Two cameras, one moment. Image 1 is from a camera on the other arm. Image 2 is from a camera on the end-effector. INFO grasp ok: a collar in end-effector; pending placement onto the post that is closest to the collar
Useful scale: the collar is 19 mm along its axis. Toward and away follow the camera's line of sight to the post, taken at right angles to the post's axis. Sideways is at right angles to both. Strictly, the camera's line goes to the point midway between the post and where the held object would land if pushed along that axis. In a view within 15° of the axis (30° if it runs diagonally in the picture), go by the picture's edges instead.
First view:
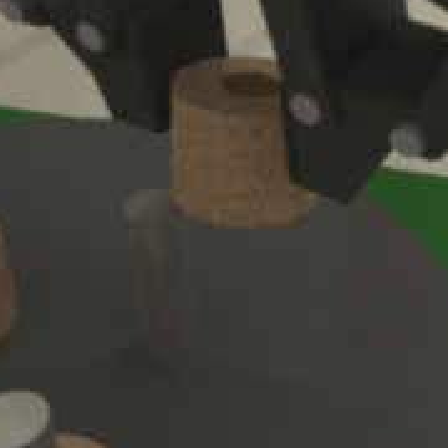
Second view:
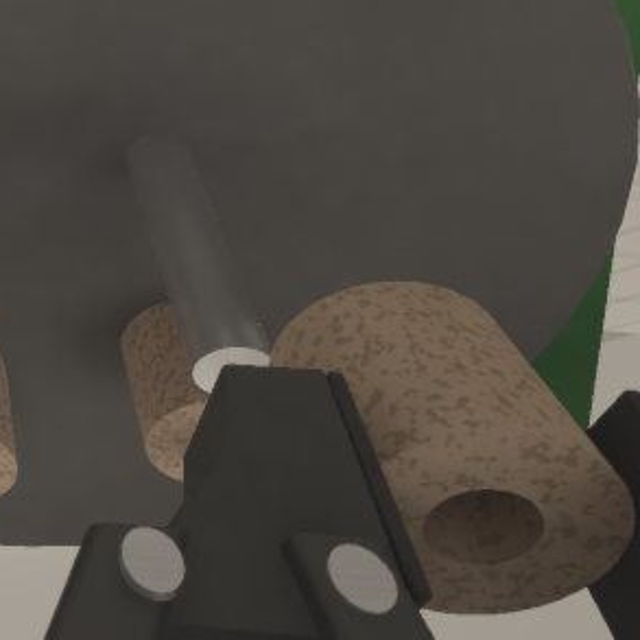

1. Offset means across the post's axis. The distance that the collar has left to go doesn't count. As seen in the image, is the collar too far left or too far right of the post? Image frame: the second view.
Too far right
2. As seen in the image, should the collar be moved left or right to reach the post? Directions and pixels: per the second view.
Left
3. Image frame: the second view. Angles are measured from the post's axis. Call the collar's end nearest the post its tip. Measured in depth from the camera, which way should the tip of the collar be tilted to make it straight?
Toward the camera
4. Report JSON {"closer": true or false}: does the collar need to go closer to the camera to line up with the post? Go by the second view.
{"closer": false}
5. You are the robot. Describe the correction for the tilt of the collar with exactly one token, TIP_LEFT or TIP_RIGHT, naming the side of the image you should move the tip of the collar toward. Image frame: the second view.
TIP_RIGHT
